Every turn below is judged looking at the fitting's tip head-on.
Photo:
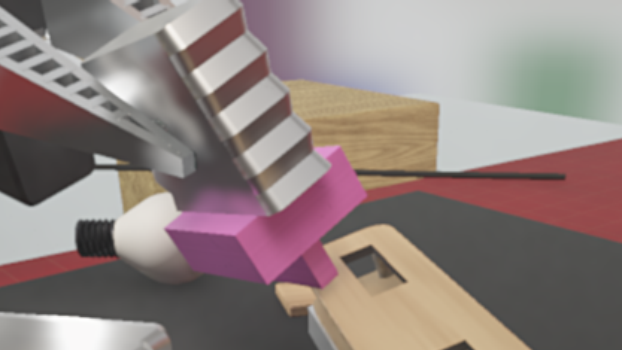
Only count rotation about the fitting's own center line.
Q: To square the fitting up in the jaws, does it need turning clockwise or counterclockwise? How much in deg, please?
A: clockwise, 11°
